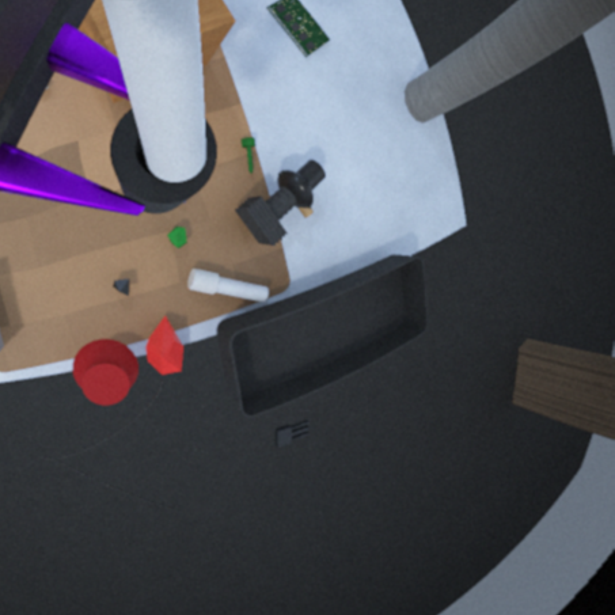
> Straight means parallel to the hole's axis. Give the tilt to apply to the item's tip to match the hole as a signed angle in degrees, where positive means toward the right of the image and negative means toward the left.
-9°
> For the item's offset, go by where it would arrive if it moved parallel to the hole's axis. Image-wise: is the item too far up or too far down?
Too far down
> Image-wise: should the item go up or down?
Up
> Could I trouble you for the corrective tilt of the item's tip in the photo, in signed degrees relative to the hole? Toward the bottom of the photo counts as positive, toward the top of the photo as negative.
-22°
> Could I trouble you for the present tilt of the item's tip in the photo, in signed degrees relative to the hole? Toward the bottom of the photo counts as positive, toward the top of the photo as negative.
+22°
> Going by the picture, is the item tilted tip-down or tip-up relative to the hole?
tip-down
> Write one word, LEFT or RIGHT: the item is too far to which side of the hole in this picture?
RIGHT
